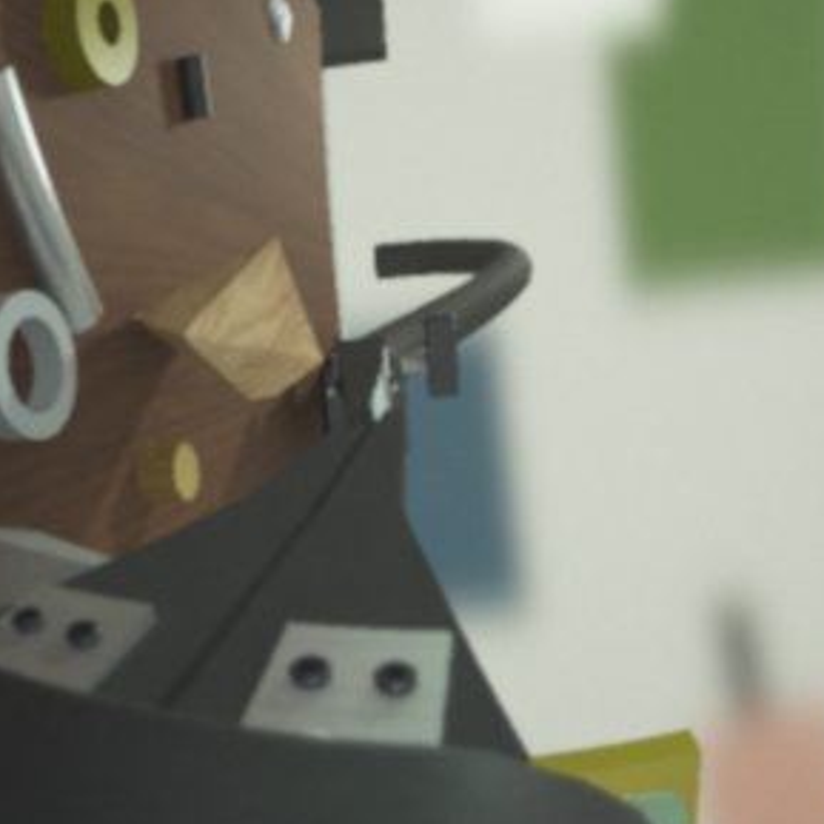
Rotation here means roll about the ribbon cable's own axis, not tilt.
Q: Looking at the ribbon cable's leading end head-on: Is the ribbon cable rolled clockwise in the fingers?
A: yes
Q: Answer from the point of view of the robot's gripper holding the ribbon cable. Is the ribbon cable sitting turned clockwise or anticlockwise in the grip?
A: anticlockwise
